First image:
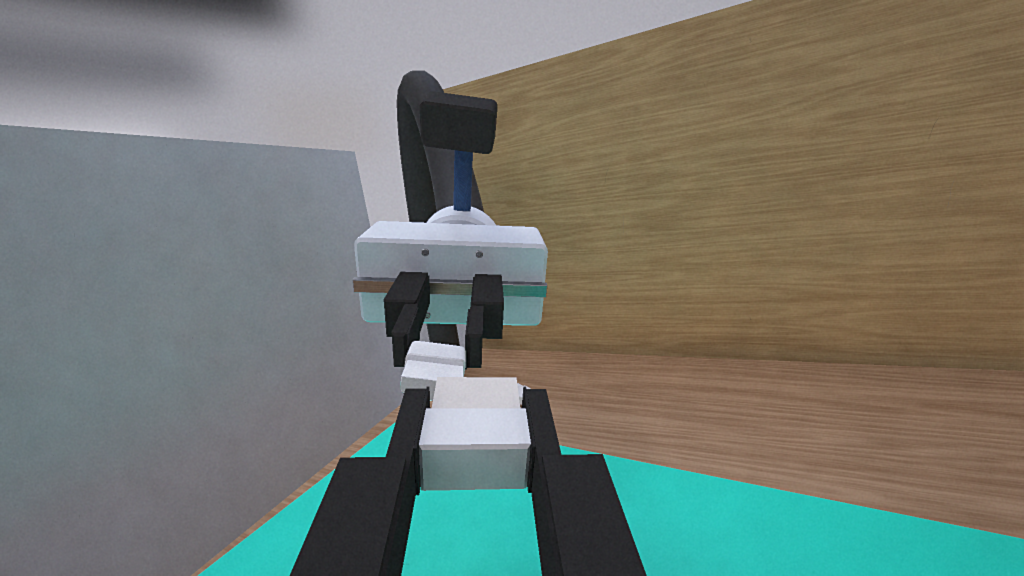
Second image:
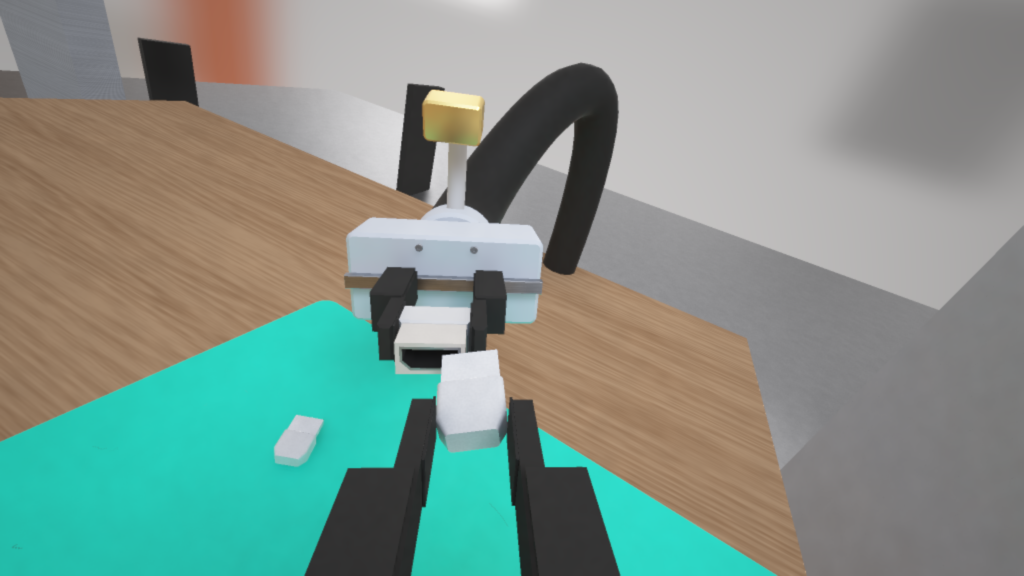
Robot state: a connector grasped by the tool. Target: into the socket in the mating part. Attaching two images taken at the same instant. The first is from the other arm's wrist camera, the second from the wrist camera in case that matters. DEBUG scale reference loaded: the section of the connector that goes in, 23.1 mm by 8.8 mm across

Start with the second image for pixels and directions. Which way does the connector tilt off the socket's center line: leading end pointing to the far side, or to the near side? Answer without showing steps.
Near side
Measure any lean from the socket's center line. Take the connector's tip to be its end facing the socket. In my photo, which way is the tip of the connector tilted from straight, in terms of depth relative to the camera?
Toward the camera
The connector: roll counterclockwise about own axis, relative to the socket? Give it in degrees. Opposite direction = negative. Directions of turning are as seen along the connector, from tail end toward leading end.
8
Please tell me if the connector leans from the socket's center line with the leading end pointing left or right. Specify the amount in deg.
3 deg left
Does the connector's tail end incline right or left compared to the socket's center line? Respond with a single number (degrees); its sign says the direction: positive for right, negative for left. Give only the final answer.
3
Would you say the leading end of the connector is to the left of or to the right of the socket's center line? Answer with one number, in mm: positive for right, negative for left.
17.3
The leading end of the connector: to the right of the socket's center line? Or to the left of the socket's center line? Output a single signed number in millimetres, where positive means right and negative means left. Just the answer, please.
17.3
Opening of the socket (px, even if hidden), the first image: [476, 393]
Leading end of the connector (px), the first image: [430, 390]
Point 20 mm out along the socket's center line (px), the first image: [477, 363]
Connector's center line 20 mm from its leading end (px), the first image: [434, 369]
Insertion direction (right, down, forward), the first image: [0.07, 0.38, -0.92]
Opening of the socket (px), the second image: [430, 358]
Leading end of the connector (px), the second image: [471, 359]
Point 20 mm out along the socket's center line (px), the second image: [424, 387]
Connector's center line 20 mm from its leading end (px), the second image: [472, 396]
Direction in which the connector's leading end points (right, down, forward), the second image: [-0.11, -0.55, 0.83]
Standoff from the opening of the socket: 1.1 mm
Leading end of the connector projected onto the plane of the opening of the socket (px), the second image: [471, 358]
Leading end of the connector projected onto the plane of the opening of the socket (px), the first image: [430, 392]
